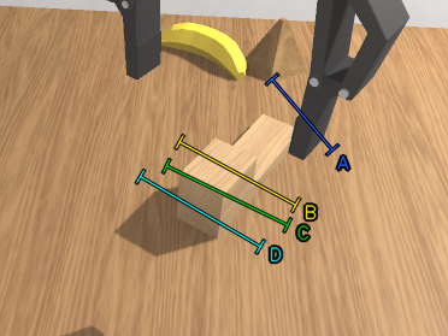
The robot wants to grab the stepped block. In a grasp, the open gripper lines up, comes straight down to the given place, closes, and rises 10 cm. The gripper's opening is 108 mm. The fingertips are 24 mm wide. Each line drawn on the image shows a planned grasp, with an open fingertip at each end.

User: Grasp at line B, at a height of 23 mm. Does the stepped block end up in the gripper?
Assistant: Yes
